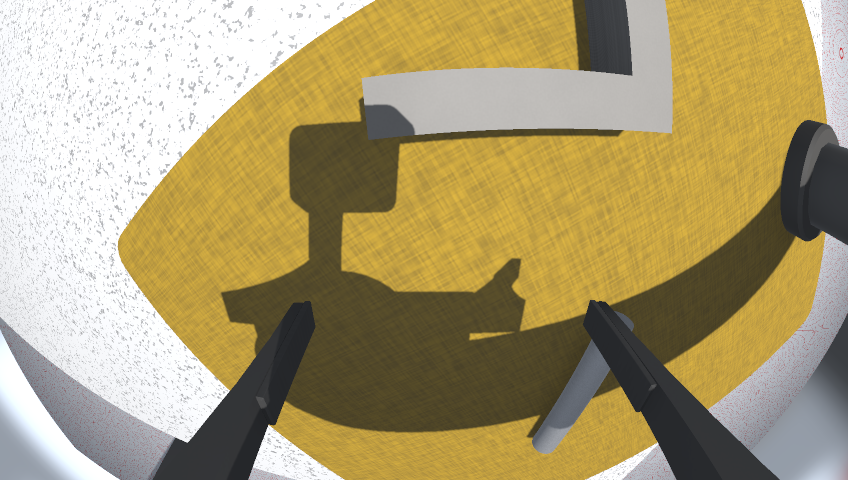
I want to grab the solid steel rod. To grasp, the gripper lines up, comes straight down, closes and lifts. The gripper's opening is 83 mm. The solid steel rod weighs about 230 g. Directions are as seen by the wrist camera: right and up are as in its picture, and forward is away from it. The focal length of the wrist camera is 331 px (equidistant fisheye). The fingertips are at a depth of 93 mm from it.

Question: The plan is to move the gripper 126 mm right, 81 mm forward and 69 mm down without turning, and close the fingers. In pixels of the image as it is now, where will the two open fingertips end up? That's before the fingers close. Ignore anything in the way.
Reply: (576, 388) and (674, 369)

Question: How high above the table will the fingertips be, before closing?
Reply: 7 mm

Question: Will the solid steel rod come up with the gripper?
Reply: No.

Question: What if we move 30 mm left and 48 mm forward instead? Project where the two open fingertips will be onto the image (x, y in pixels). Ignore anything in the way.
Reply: (285, 287) and (470, 291)

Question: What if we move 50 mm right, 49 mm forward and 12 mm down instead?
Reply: (463, 318) and (624, 309)
